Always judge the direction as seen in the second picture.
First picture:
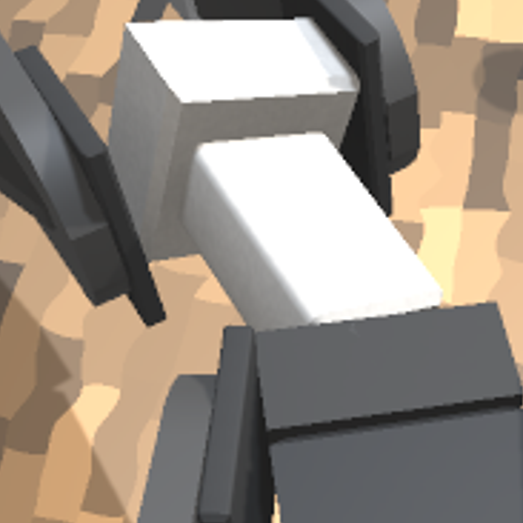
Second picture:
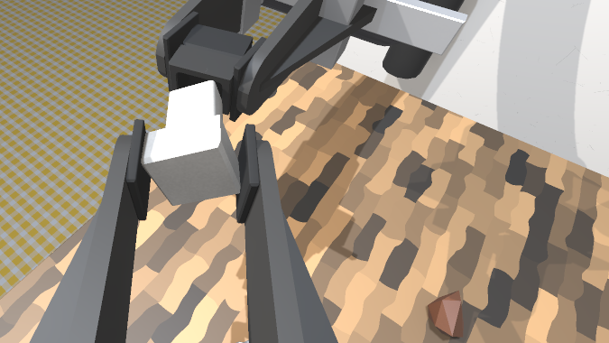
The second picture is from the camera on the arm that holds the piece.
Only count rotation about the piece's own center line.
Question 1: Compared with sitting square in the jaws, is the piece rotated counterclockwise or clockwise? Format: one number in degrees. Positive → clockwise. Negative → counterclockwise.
-21
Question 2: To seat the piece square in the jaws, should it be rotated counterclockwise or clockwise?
Clockwise
